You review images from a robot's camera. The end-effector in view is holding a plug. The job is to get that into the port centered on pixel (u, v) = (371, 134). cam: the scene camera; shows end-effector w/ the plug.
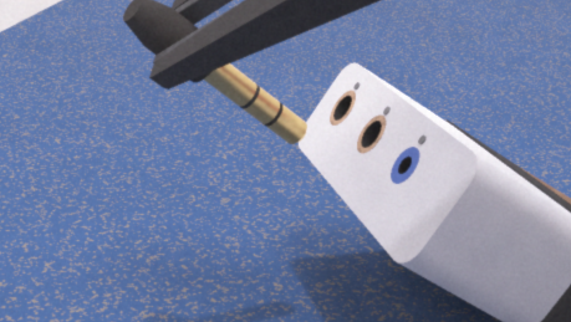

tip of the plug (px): (299, 134)
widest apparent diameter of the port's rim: 31 px
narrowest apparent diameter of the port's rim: 14 px
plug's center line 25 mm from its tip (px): (222, 76)
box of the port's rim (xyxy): [361, 120, 381, 147]
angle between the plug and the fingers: 90°
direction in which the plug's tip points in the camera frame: [0.72, 0.48, 0.50]
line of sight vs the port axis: 62°
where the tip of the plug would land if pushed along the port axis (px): (333, 155)
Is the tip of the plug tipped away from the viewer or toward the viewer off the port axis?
away
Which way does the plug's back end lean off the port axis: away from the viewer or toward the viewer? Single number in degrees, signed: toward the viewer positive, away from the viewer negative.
7
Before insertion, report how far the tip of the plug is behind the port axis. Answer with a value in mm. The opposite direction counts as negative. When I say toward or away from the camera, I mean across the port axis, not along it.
10.5
